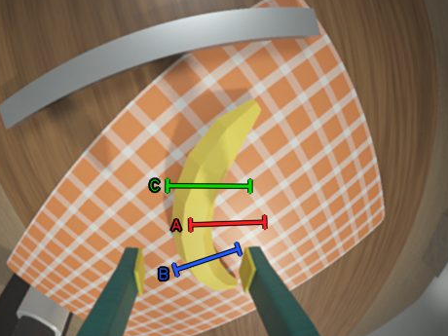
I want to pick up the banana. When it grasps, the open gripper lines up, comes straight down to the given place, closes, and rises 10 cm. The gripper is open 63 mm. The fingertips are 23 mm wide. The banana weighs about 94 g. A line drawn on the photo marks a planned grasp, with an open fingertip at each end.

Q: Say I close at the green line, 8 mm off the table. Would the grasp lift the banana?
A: Yes
